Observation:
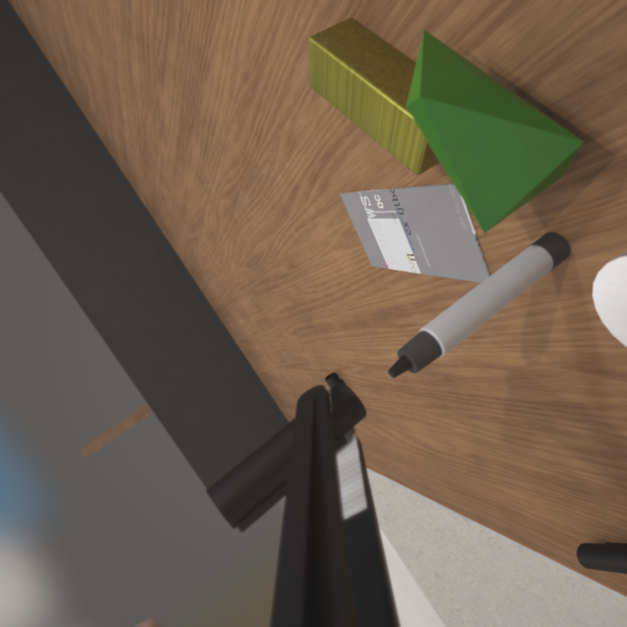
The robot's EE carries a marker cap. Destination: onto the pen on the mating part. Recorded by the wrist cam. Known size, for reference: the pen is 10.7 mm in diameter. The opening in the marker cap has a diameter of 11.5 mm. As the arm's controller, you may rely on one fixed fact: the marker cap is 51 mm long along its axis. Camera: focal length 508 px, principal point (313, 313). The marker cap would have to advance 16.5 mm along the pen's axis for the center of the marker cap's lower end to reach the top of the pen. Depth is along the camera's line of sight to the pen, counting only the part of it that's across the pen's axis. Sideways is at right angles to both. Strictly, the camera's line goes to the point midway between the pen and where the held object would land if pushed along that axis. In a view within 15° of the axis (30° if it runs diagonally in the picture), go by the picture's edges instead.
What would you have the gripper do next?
Shift the marker cap 0.001 m toward the bottom of the picture and 0.003 m away from the viewer. Then push it straight on.
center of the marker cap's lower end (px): (352, 398)
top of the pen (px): (391, 374)
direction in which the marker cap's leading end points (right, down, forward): [0.77, -0.57, 0.29]
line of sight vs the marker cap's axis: 75.4°
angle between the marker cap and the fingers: 63.7°
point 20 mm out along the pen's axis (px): (344, 410)
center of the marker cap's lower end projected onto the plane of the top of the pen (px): (391, 369)
